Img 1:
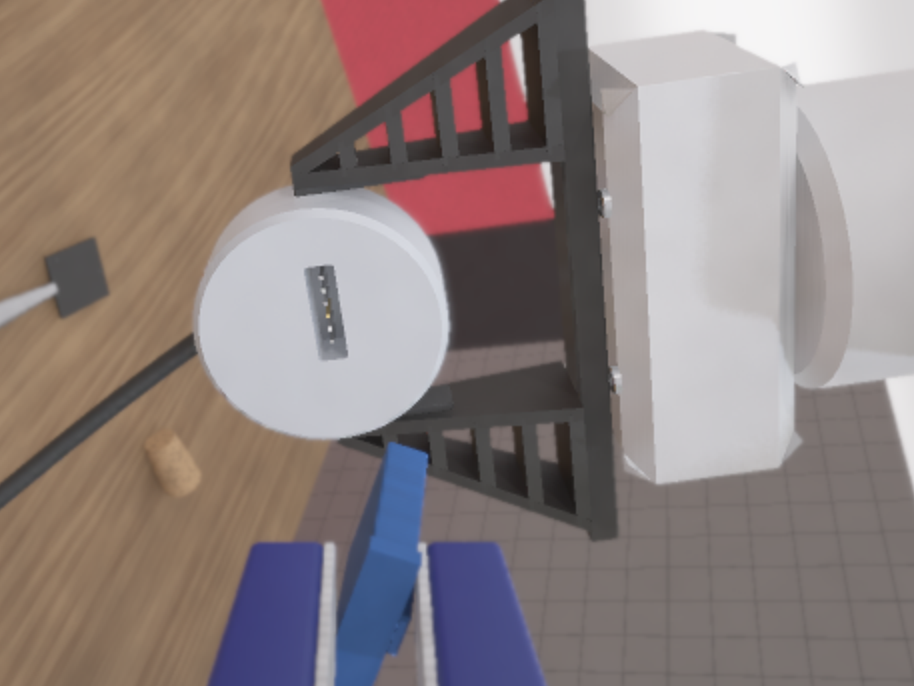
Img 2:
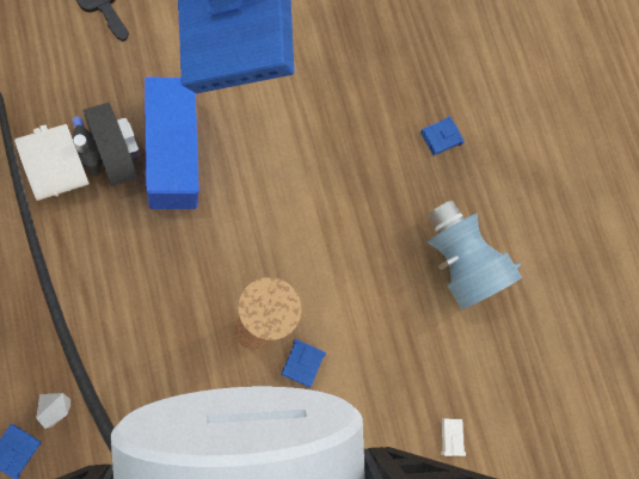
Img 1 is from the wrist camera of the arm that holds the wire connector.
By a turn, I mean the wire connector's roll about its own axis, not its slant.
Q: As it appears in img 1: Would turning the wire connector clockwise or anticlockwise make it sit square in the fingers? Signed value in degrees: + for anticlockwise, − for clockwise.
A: 17
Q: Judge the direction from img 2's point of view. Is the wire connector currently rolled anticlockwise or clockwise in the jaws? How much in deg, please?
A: Anticlockwise, 17°
